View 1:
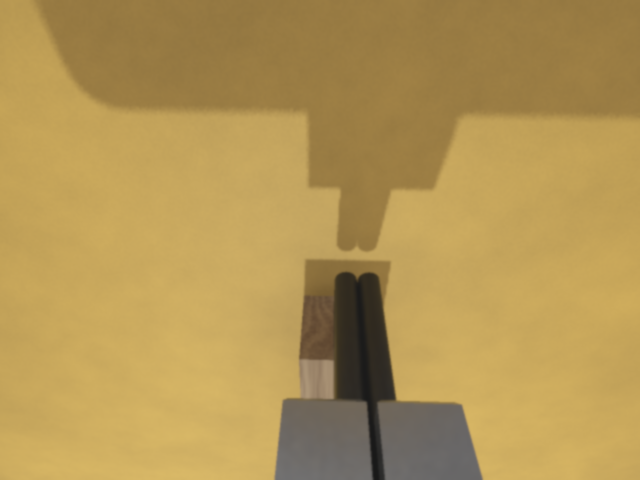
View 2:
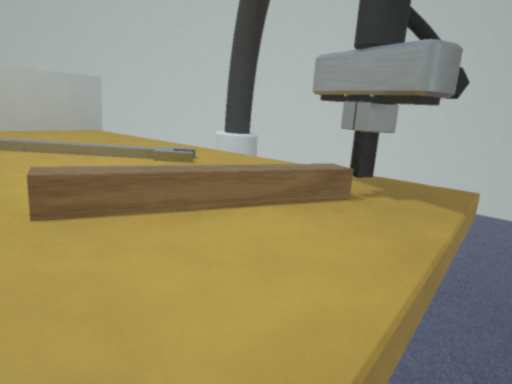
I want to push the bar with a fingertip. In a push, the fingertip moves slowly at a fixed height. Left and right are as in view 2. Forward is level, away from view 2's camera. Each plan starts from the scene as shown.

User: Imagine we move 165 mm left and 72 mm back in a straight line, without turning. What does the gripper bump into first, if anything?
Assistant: The bar

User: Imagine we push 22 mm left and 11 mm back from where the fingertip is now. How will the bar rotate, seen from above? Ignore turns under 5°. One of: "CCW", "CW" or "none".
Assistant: none

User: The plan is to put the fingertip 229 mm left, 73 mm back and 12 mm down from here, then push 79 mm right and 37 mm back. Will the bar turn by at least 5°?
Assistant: Yes

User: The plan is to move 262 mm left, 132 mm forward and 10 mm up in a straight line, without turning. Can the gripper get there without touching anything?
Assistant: No

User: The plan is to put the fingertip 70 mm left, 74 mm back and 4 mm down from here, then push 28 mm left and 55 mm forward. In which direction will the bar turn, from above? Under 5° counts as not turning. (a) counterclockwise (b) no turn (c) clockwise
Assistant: a

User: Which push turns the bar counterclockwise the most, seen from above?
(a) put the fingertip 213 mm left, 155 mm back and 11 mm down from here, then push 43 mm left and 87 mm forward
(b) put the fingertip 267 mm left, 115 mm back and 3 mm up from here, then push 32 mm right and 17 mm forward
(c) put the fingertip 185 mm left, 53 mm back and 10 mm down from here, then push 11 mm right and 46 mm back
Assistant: (c)

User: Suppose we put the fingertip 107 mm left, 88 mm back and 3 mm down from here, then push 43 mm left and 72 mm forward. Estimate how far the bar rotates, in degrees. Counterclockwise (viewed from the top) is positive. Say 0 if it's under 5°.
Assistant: 27

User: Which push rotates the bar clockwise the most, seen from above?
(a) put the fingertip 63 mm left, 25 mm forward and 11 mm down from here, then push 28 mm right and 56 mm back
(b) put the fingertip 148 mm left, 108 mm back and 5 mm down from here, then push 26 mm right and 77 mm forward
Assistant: (a)
